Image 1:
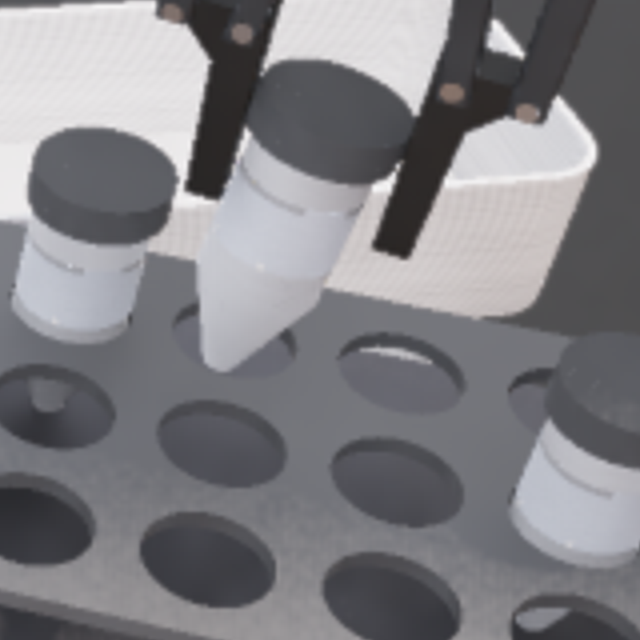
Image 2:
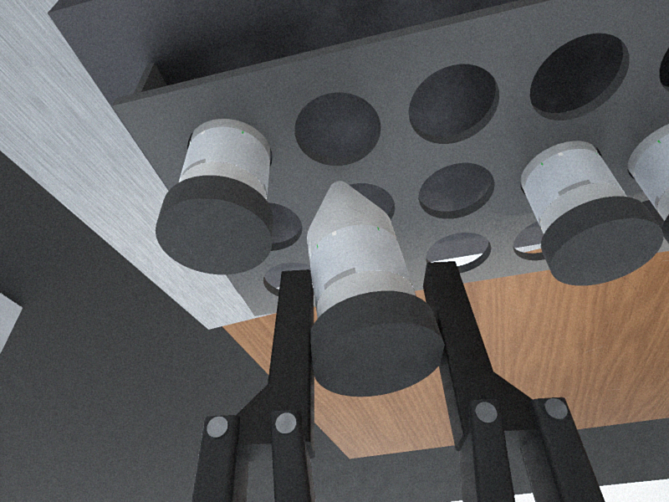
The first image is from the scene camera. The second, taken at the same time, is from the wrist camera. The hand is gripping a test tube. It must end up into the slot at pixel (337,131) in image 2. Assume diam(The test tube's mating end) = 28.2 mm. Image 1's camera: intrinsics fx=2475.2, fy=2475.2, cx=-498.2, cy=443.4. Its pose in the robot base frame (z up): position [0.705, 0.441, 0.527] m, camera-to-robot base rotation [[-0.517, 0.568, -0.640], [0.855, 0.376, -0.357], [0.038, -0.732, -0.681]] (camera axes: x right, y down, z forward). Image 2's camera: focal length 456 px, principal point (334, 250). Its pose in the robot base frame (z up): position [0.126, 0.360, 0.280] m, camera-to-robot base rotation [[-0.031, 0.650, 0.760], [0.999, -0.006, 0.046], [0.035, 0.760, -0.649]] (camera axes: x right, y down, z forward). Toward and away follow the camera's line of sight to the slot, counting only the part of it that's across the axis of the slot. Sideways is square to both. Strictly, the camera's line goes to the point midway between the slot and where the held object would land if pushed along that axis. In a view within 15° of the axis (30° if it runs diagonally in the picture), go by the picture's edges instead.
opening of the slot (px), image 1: (234, 338)
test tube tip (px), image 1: (218, 361)
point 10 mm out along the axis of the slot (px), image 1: (244, 306)
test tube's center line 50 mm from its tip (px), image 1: (298, 189)
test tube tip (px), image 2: (339, 188)
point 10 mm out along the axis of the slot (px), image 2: (339, 149)
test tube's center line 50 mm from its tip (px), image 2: (363, 293)
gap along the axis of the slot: 7 mm
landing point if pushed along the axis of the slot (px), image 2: (338, 176)
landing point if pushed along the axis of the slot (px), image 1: (210, 384)
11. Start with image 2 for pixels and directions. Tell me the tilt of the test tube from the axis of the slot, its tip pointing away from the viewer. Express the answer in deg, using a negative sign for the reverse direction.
4
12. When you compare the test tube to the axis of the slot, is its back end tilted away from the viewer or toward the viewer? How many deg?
toward, 4 degrees
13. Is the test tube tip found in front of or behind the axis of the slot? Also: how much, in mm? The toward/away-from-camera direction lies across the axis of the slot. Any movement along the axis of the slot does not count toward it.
behind, 20 mm
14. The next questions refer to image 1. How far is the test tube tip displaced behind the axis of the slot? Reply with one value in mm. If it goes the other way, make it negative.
-20
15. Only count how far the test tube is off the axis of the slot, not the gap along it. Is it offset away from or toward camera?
Toward
